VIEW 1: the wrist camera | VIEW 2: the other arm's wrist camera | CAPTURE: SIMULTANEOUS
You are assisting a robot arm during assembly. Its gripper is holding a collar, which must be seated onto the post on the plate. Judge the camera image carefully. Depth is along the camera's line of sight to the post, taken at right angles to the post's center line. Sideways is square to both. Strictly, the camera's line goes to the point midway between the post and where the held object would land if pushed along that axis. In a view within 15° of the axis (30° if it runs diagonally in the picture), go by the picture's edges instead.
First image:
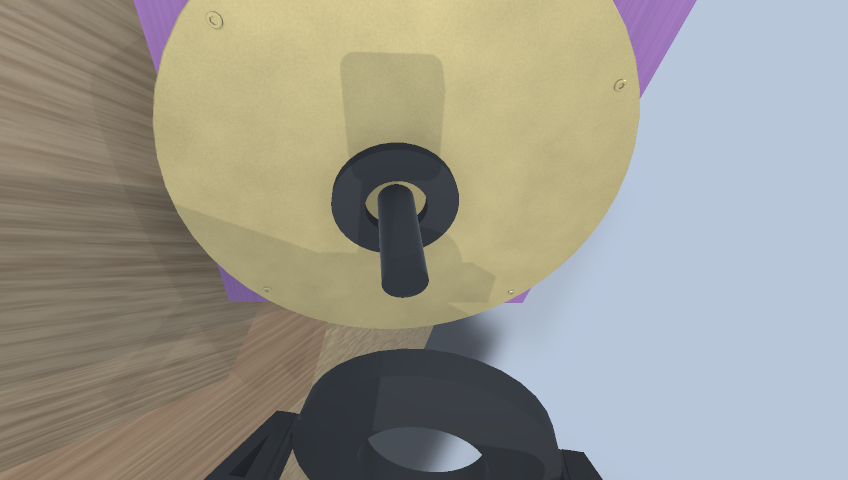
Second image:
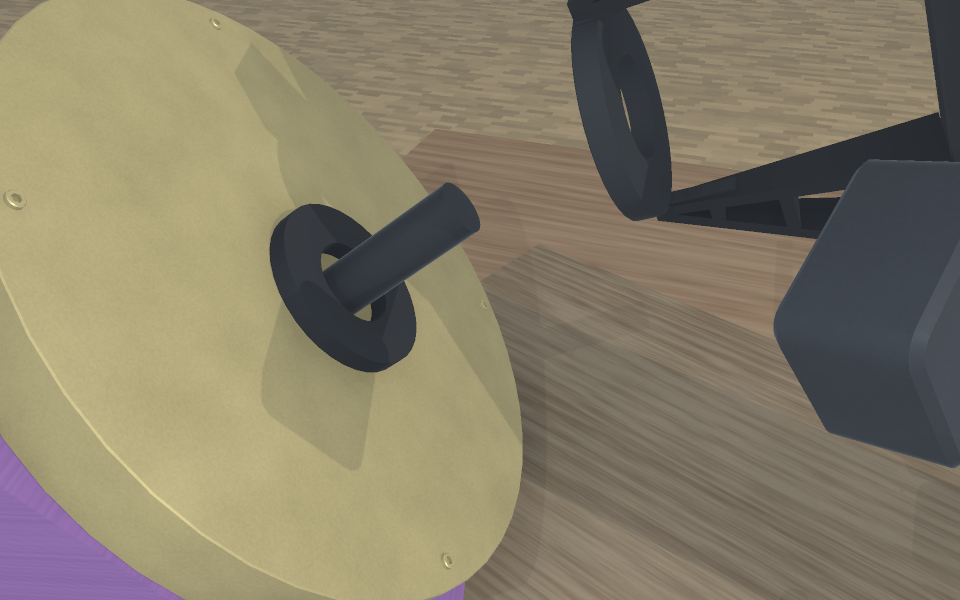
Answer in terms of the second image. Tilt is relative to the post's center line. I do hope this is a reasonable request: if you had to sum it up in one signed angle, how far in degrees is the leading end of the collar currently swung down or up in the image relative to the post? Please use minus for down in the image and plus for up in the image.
+18°
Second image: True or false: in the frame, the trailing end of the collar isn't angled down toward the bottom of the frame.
False
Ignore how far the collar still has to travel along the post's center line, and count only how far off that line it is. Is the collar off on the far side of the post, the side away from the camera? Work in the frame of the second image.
No
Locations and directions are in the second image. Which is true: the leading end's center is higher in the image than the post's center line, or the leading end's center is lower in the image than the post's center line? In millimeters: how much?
lower, 2.7 mm
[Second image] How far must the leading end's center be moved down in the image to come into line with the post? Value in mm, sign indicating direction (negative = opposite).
-2.7
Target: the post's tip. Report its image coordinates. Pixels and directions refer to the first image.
[405, 282]
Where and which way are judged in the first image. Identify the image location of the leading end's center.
[425, 437]
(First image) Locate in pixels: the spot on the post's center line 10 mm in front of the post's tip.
[408, 305]
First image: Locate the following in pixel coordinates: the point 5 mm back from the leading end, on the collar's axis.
[422, 459]
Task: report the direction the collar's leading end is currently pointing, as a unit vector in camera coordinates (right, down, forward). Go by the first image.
[0.10, -0.48, 0.87]
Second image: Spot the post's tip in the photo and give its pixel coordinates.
[461, 207]
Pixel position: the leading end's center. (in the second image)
[613, 113]
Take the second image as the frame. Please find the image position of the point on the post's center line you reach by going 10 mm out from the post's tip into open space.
[487, 189]
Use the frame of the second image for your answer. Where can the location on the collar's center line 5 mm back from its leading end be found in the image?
[631, 108]
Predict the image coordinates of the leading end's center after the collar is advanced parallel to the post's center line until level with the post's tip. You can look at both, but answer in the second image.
[461, 218]
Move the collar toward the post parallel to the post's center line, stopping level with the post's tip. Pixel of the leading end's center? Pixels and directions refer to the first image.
[405, 271]
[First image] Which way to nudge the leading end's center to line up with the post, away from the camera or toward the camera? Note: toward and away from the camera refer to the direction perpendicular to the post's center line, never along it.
away
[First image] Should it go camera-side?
No.
